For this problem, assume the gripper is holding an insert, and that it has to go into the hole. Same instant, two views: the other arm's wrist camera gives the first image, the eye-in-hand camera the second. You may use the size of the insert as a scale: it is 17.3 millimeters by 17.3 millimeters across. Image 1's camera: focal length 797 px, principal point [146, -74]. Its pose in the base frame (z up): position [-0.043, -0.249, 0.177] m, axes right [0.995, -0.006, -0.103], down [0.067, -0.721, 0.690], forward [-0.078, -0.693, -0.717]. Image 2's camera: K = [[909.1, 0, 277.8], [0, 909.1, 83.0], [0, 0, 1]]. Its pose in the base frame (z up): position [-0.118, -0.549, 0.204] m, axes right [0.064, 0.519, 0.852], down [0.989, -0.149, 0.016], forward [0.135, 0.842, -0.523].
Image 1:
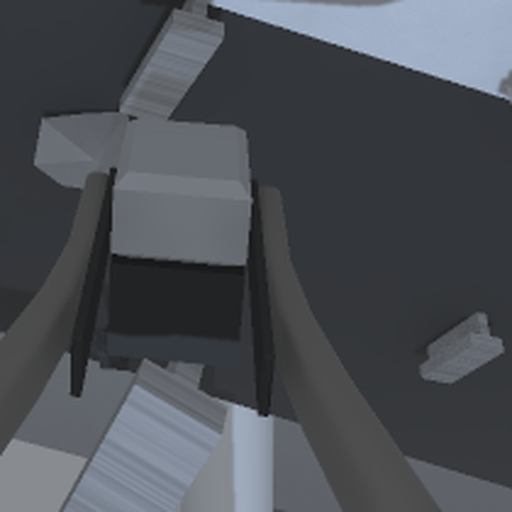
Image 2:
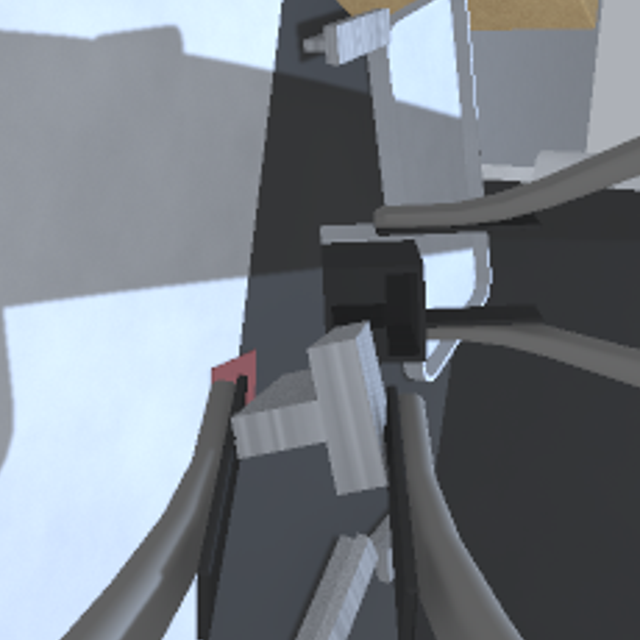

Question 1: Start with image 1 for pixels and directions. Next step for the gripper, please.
Swing the insert's back end 20 deg to the right and 4 deg nearer to the camera, pivoting on its tip. Twist it 10 deg clockwise, as seen from its back end. Shift the insert 3.2 mm to the left and 9.4 mm nearer to the camera. Then guide it straight in.
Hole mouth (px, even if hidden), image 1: [174, 314]
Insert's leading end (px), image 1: [188, 371]
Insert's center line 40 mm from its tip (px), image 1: [110, 504]
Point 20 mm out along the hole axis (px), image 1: [168, 410]
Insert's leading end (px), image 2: [332, 378]
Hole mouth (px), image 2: [375, 315]
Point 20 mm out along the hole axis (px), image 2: [383, 358]
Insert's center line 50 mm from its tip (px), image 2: [307, 417]
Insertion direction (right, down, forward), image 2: [0.03, -0.14, 0.99]
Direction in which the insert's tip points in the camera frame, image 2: [0.12, 0.21, 0.97]
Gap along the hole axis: 20.2 mm
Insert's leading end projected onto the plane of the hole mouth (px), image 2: [330, 333]
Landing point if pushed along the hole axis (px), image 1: [195, 279]
